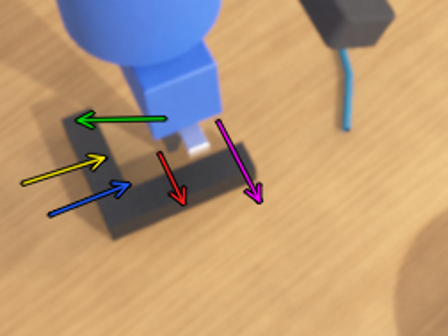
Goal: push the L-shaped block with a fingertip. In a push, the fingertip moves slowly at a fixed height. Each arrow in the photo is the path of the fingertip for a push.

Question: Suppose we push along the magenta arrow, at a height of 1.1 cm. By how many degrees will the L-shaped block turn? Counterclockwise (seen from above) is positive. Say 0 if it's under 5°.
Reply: -31
